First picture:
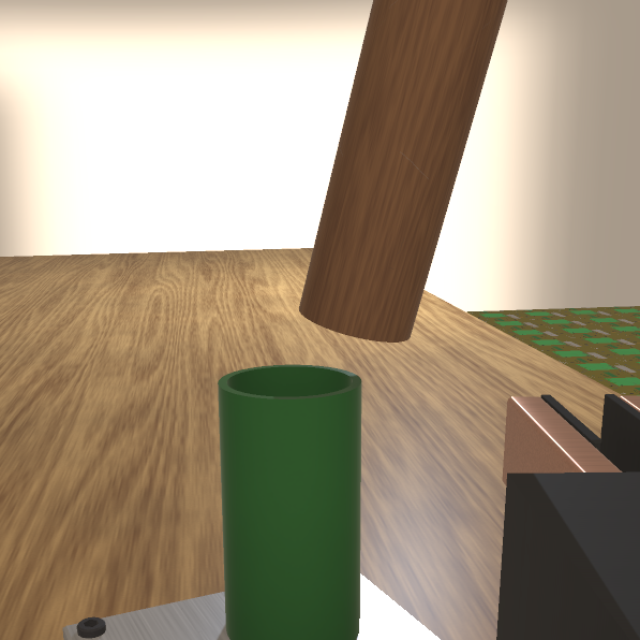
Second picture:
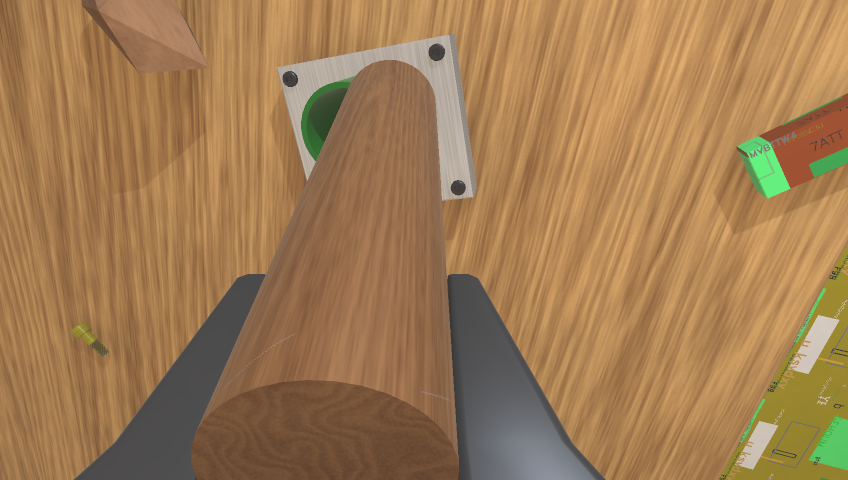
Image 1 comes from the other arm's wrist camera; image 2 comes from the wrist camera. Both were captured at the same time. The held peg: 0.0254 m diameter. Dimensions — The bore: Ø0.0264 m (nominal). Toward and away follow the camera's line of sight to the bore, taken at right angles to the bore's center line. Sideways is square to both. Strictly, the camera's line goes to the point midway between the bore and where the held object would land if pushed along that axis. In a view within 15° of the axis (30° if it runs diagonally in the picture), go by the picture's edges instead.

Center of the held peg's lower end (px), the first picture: [354, 321]
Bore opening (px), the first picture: [289, 380]
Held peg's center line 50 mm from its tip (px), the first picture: [416, 89]
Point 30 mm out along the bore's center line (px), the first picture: [287, 235]
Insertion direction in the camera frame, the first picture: [0.02, 0.97, 0.24]
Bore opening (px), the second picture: [345, 131]
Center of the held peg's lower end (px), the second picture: [391, 106]
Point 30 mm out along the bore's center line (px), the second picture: [306, 153]
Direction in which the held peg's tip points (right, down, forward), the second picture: [0.00, -0.53, 0.85]
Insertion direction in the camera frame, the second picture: [0.21, -0.38, 0.90]
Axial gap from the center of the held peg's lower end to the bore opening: 9.8 mm
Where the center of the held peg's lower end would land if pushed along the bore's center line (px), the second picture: [399, 101]
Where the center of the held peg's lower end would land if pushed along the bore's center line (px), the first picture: [354, 364]
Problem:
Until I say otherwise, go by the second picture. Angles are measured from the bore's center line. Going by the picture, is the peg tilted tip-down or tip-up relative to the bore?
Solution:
tip-up
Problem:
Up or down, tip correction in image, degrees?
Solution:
Down 13°
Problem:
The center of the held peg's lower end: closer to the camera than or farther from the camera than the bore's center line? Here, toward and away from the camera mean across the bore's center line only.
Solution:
Closer
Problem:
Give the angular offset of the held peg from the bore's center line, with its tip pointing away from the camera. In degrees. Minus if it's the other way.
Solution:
6
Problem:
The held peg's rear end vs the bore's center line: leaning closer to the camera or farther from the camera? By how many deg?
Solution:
Closer, 6°
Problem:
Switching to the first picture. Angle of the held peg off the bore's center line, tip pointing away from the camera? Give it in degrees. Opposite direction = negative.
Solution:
5
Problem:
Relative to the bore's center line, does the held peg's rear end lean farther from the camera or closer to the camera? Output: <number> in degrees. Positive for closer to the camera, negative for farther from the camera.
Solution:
5
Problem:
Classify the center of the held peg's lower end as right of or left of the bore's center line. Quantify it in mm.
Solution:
Right, 14.0 mm
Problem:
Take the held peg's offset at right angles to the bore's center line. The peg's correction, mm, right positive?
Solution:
-14.0 mm
